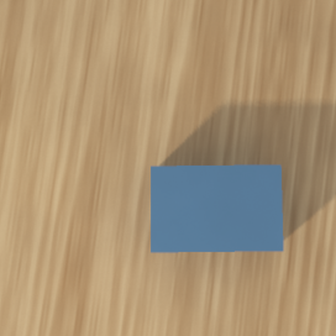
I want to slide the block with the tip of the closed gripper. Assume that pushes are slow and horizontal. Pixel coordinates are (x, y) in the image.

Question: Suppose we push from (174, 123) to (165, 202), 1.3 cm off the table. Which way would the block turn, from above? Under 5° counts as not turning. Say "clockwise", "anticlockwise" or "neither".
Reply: anticlockwise
